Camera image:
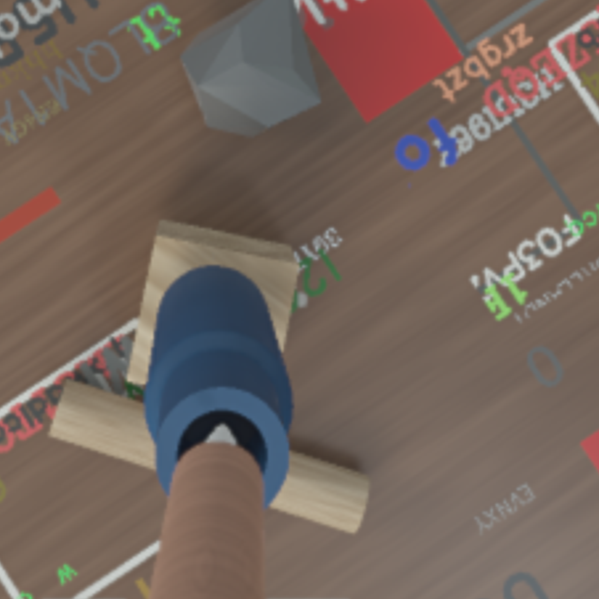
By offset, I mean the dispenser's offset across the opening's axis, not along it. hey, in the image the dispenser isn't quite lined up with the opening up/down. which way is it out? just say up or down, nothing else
up
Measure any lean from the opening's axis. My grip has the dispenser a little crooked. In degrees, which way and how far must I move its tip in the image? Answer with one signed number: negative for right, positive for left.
2.3°
